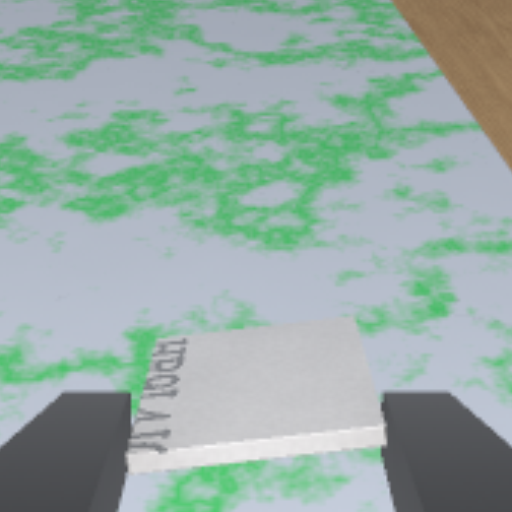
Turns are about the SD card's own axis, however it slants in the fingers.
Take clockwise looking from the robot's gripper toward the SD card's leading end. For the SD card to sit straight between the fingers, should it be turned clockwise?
yes

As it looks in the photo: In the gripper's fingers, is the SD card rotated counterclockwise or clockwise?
counterclockwise

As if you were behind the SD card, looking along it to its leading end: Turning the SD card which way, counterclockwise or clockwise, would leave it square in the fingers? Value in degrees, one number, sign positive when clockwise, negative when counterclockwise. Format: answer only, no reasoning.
7

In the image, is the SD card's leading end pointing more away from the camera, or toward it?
away
